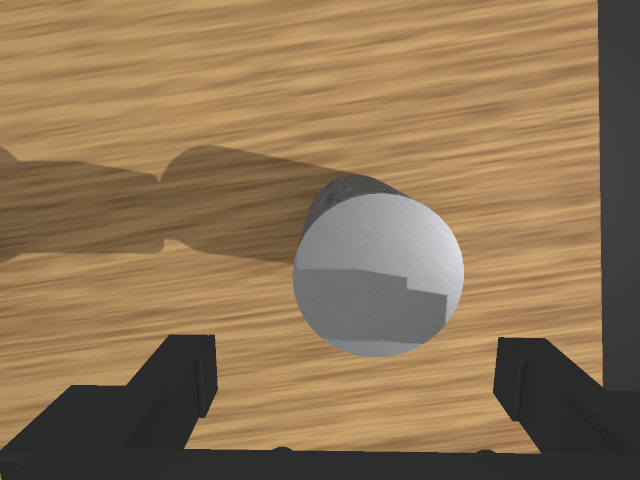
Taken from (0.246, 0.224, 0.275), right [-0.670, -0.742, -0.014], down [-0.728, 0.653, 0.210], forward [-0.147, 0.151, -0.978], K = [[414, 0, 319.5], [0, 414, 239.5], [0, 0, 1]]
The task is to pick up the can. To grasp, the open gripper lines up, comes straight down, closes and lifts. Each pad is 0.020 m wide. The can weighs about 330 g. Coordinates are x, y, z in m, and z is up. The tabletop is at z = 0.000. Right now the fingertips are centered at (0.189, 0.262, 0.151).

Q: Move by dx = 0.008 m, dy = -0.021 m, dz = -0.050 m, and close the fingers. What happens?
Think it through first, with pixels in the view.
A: Open fingertips: (267, 263) and (477, 264)
Their height above the table: 0.101 m
Way in: clear.
The fingers overlap it by 0.021 m from their tips.
Width at the pads: 0.065 m
Once gripped, the pads press on it head-on.
Weight: about 330 g
Center of mass: (363, 244), 0.000 m horizontally from the middle of where it's gripped
The pads can hold that.
Answer: It's held firmly, and lifts cleanly.

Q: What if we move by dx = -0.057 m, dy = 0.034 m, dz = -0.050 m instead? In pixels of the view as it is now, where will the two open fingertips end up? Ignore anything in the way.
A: (277, 433) and (468, 436)

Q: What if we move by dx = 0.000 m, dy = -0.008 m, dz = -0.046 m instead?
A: (256, 298) and (466, 300)

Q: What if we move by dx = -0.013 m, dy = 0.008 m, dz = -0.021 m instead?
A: (239, 371) and (476, 374)

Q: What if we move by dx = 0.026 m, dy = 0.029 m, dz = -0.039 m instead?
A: (149, 314) and (365, 316)

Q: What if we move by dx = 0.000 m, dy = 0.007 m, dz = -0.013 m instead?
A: (212, 355) and (463, 358)

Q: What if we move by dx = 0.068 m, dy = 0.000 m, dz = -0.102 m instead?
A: (176, 183) and (343, 184)

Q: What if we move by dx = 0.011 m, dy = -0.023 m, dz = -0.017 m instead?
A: (253, 279) and (509, 281)

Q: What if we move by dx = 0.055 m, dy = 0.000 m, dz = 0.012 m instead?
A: (65, 248) and (391, 250)
